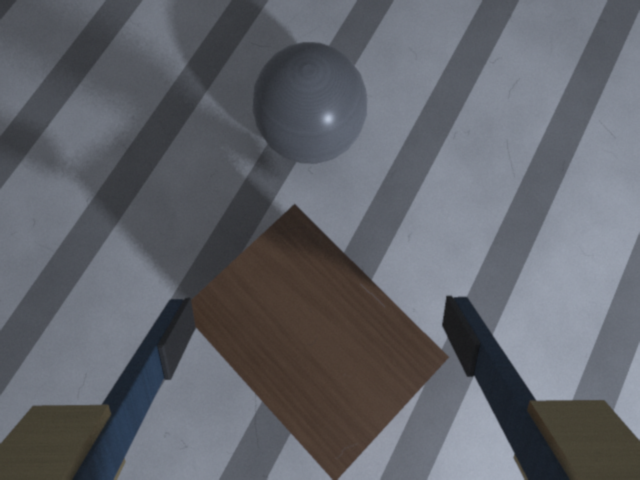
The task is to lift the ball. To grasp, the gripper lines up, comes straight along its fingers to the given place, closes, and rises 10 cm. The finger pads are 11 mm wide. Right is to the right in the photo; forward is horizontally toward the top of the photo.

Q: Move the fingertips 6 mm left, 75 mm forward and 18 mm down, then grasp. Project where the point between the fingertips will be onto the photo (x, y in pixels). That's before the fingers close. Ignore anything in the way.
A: (304, 115)

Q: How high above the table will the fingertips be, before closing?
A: 38 mm

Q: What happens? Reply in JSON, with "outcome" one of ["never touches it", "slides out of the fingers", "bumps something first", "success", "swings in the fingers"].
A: {"outcome": "slides out of the fingers"}

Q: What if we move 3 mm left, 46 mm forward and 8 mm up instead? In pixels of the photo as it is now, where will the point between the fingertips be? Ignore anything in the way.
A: (308, 159)

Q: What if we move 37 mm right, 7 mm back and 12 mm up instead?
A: (454, 338)

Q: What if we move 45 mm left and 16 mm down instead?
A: (189, 312)
